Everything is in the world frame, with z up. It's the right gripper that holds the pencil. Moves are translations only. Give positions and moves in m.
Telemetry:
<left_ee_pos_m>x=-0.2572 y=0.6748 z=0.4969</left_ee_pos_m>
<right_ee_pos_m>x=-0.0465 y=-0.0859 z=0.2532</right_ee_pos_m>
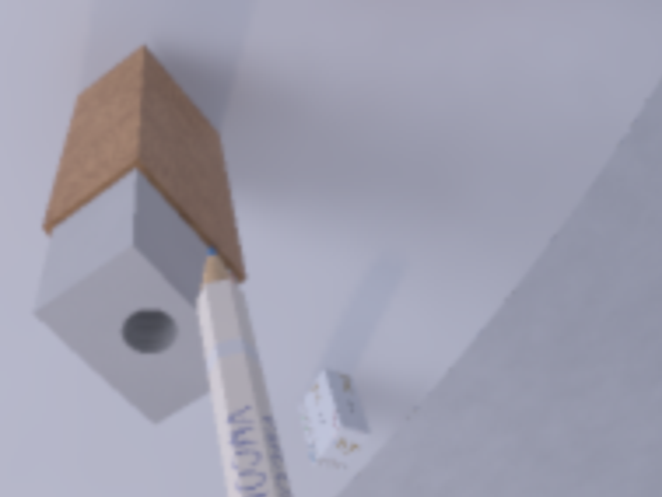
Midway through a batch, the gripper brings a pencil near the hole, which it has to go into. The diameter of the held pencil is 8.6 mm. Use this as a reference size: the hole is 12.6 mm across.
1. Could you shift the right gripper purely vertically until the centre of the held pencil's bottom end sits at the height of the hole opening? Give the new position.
x=-0.0465 y=-0.0859 z=0.2417
